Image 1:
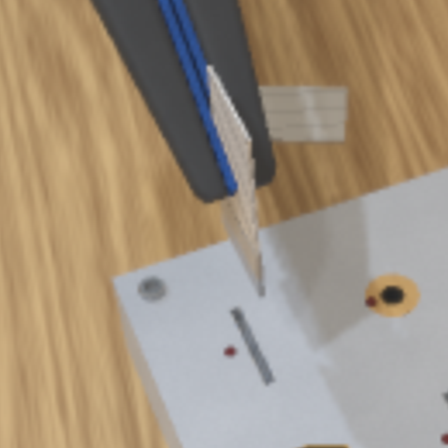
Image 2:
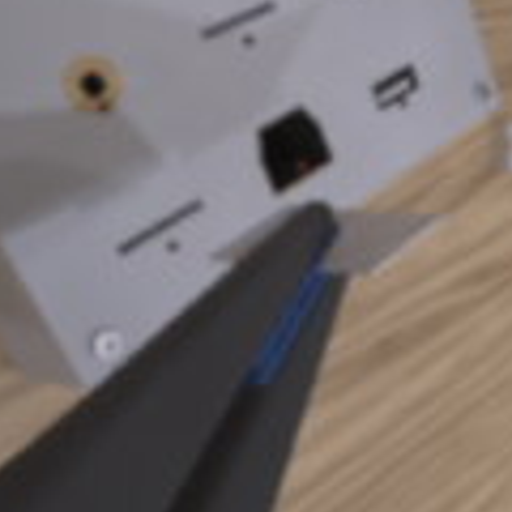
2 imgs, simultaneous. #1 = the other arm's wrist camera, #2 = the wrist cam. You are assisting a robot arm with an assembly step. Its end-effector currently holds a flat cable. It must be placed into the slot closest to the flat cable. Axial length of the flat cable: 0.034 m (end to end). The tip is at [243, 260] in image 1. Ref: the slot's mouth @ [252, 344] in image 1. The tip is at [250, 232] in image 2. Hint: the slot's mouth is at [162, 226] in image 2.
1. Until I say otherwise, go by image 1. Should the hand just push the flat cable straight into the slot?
Yes. It's lined up and straight, so slide it straight in.

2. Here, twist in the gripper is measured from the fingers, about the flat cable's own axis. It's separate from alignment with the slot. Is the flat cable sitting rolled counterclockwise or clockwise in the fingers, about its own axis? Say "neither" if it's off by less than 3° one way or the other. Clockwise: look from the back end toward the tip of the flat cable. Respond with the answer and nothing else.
neither

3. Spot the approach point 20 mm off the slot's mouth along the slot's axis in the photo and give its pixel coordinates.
[244, 268]

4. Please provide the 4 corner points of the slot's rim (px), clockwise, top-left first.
[230, 309], [239, 306], [275, 380], [266, 384]

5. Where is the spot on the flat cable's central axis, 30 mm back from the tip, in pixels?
[230, 124]

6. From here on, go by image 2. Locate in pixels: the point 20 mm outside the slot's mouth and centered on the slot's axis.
[238, 232]

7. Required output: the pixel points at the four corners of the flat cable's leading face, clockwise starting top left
[208, 256], [286, 205], [288, 210], [210, 261]

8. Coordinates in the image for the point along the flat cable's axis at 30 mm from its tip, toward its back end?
[386, 242]

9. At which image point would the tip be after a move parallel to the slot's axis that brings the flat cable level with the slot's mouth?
[164, 225]

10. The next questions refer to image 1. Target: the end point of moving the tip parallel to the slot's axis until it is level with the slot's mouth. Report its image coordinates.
[253, 345]
